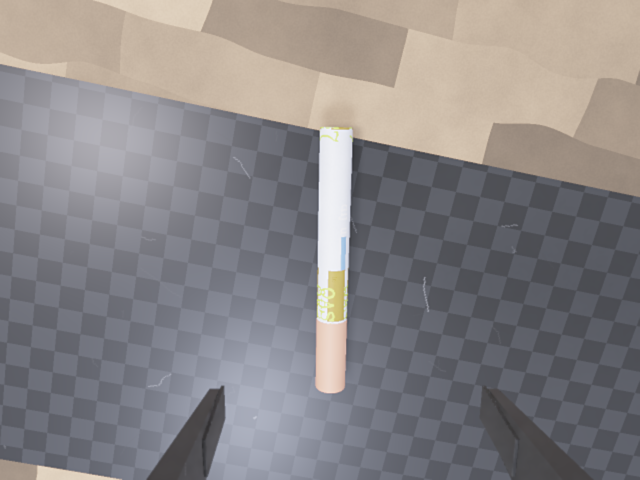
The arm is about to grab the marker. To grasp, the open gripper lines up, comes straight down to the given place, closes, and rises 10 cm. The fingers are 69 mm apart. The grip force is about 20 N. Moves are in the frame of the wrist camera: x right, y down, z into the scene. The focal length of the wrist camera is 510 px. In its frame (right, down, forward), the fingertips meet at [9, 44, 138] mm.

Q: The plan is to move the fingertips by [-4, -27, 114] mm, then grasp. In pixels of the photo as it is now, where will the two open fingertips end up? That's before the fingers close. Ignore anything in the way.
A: [260, 273] and [399, 273]

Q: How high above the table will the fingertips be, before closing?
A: 23 mm

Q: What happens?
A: The fingers miss it, and close on air.
